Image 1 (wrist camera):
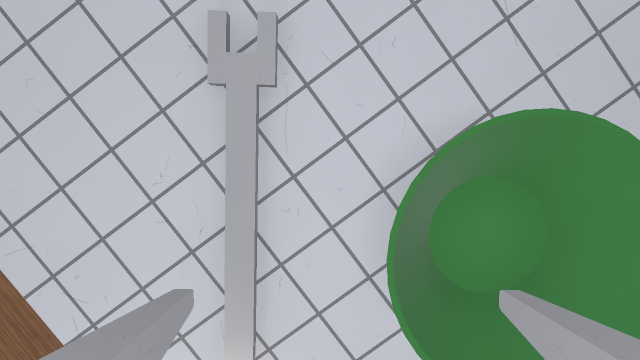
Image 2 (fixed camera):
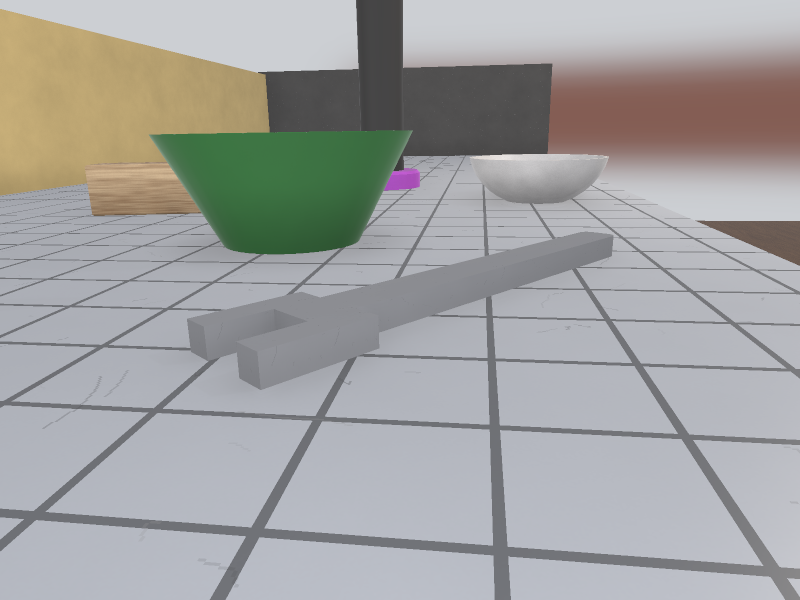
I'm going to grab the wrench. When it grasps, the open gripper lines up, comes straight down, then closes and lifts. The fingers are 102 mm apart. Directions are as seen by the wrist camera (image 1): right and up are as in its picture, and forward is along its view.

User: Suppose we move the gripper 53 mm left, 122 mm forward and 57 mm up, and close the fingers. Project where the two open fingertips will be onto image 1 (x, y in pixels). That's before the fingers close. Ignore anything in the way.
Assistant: (169, 151) and (330, 152)

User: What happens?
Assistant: It's held firmly, and lifts cleanly.
